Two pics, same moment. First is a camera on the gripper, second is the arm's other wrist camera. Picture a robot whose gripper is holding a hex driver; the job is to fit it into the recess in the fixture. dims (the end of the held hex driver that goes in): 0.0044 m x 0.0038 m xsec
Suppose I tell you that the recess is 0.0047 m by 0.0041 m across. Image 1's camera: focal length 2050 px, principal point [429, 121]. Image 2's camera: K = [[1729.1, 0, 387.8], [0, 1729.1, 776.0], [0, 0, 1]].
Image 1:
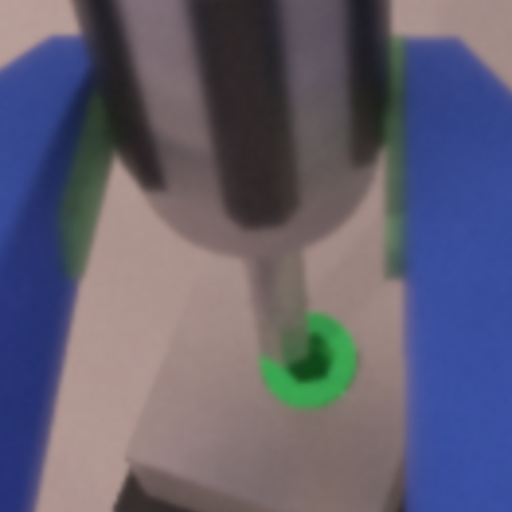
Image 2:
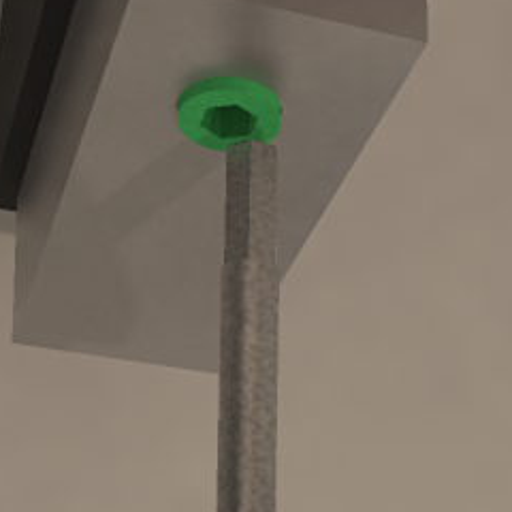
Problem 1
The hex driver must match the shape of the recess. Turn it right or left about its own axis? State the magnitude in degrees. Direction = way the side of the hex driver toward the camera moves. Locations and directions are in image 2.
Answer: 19 degrees right
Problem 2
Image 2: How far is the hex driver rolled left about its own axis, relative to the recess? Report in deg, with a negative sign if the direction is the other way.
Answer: +19
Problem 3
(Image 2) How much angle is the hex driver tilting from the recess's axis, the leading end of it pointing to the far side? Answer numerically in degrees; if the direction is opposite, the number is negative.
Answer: -3
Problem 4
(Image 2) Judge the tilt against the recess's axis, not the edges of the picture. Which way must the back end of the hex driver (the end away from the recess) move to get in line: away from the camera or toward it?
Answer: Toward it
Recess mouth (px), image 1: [308, 358]
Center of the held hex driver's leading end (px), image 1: [285, 343]
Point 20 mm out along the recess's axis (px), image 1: [294, 287]
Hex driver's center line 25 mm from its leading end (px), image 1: [269, 234]
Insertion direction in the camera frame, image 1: [0.00, 0.37, 0.93]
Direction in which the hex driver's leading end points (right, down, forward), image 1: [-0.02, 0.41, 0.91]
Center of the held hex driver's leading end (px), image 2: [252, 151]
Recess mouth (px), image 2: [229, 121]
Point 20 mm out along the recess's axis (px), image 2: [227, 359]
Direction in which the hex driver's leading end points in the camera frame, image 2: [0.00, -0.98, 0.18]
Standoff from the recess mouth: 2 mm
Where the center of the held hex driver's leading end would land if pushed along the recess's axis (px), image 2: [252, 126]
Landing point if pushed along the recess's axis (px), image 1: [286, 350]
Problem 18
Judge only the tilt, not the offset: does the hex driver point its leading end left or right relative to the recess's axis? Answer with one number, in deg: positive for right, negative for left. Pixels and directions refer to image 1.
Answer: -2
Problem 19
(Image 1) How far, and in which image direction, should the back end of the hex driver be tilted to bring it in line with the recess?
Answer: 2° to the left
